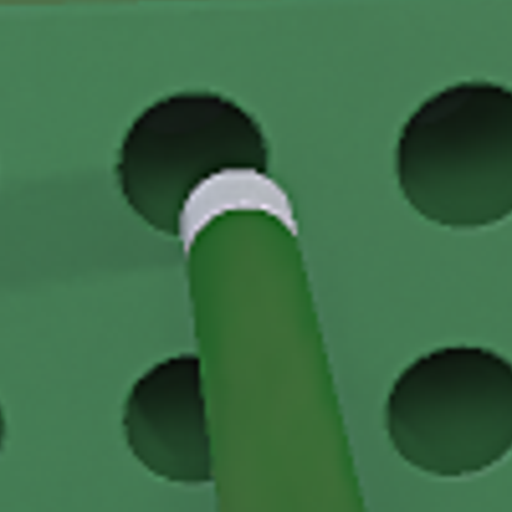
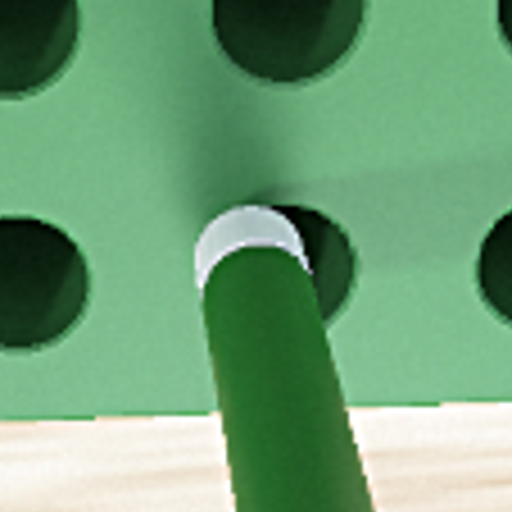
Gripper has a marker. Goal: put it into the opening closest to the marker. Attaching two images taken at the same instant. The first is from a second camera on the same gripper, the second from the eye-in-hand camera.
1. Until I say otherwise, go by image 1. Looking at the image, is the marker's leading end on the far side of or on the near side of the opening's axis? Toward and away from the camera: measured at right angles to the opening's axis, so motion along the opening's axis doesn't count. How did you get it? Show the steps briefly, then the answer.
Image 1: leading end at (235, 219), opening at (192, 168)
Image 2: leading end at (248, 254), opening at (283, 274)
Let g be the gap along the axis, d the offset away from image 1's camera, and s the offset to the right in image 1
s ≈ 3.4 mm
In image 1 it looks 6.0 mm out along the axis: 0.3 g + 0.95 d - 0.02 s = 6.0
In image 2 it looks -2.9 mm out along the axis: 0.43 g - 0.9 d - 0.03 s = -2.9
Solving: g = 4.1 mm, d = 5.1 mm
=> Far side

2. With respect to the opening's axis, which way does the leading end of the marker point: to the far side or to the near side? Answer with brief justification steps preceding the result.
Leading end at (235, 219)
50 mm back along its center line: (276, 435)
If it were straight, that would be at (277, 411)
The difference has a component of 23.9 px to the far side
At about 10.8 px/mm, that's 23.9 / 10.8 = 2.2 mm
Its back end leans asin(2.2 / 50) = 3° that way, so its leading end points to the near side
=> Near side
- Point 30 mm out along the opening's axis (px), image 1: (209, 265)
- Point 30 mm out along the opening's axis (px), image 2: (312, 406)
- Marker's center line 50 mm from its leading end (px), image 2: (296, 473)
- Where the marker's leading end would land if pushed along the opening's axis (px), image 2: (244, 238)
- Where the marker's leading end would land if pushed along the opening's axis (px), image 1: (233, 206)

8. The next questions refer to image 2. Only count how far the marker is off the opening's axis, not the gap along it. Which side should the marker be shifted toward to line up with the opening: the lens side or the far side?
the far side

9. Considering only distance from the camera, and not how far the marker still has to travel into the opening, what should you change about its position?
Move it farther from the camera
